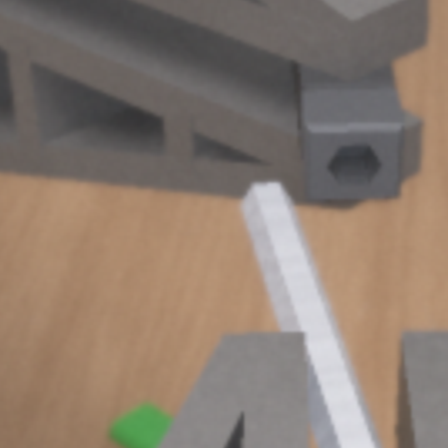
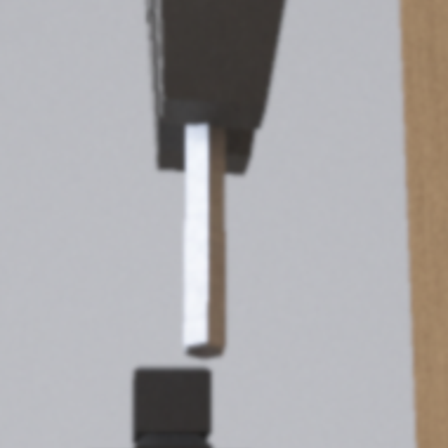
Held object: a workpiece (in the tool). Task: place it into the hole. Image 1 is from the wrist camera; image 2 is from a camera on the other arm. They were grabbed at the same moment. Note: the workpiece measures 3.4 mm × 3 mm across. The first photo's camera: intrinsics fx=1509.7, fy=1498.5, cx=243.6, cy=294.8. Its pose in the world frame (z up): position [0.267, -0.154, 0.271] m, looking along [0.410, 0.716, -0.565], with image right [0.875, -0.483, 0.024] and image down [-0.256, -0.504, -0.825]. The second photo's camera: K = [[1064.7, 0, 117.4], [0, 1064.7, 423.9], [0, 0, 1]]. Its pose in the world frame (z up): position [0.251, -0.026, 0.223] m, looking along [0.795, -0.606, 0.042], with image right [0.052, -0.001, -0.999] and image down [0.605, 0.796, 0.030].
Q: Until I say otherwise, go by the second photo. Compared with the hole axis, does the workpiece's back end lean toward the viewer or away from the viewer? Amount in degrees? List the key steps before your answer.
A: Leading end at (204, 352)
10 mm back along its center line: (205, 233)
If it were straight, that would be at (203, 224)
The difference has a component of 7.1 px away from the viewer
At about 4.46 px/mm, that's 7.1 / 4.46 = 1.6 mm
Its back end leans asin(1.6 / 10) = 9° that way, so its leading end points toward the viewer
=> 9° away
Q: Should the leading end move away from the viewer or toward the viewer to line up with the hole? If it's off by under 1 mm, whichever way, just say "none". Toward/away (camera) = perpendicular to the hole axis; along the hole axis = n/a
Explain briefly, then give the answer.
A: The second photo: leading end at (204, 352), hole at (170, 374)
The first photo: leading end at (265, 200), hole at (354, 165)
Let g be the gap along the axis, d the offset away from the second photo's camera, and s the offset to the right in the second photo
s ≈ 2.7 mm
In the second photo it looks 1.6 mm out along the axis: 0.98 g - 0.21 d = 1.6
In the first photo it looks -6.3 mm across the axis (right is positive): 0.98 d - 0.21 s = -6.3
Solving: g = 0.4 mm, d = -5.8 mm
=> Away
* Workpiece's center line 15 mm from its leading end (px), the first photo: (312, 337)
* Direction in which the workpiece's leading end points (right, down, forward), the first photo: [-0.17, -0.60, 0.78]
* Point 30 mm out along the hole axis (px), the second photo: (167, 27)
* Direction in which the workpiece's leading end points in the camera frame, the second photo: [-0.03, 0.95, -0.32]
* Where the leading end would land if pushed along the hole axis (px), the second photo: (204, 357)
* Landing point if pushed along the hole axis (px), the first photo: (265, 197)
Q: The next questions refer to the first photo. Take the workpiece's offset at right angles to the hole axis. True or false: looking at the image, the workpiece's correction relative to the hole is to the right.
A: True
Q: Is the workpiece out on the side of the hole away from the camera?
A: Yes
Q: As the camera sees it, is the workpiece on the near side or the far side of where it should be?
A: the far side
